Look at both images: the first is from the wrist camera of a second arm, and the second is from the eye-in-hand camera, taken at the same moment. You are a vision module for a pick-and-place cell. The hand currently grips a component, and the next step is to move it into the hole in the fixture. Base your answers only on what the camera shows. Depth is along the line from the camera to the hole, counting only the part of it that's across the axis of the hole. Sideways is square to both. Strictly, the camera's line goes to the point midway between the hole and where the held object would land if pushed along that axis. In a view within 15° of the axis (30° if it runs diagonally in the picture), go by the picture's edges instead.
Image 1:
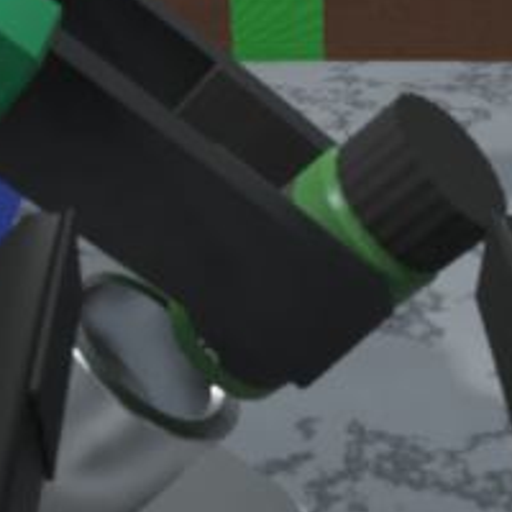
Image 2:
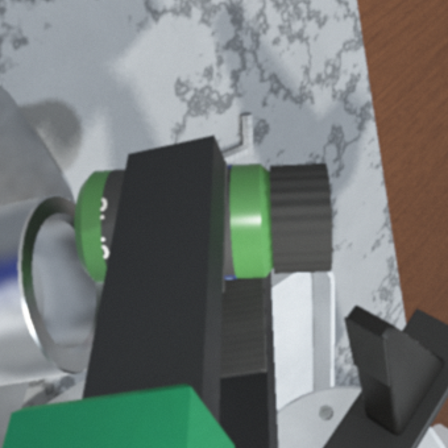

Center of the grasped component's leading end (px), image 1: [220, 340]
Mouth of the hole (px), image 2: [71, 281]
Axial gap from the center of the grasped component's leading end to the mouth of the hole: 4.8 mm
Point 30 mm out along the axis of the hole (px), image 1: [278, 220]
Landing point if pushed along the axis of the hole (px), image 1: [202, 358]
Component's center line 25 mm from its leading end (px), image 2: [203, 222]
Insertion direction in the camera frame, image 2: [-0.96, 0.20, 0.18]
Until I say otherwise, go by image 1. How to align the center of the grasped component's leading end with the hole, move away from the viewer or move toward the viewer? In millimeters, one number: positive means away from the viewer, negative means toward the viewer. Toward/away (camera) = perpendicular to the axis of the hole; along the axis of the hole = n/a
-8.7
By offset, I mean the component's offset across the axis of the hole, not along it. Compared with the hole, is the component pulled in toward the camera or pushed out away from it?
Pushed out
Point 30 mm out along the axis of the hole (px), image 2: [204, 257]
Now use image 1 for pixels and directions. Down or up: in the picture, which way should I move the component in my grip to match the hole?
up
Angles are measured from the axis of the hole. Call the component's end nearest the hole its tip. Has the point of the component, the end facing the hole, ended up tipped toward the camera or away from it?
Away from it
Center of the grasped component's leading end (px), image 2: [90, 226]
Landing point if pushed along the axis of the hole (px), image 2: [70, 230]
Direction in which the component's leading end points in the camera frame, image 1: [-0.63, 0.51, 0.59]
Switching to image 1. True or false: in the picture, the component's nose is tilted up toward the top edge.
True
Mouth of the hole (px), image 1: [152, 343]
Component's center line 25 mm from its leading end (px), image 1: [323, 260]
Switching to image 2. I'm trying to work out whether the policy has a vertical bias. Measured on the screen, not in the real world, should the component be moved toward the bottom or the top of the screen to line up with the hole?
Bottom
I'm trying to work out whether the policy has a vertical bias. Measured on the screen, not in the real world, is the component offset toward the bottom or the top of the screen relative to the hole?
Top
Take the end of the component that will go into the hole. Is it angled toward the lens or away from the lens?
Toward the lens
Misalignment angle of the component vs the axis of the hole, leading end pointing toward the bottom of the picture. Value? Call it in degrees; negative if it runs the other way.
-8.6
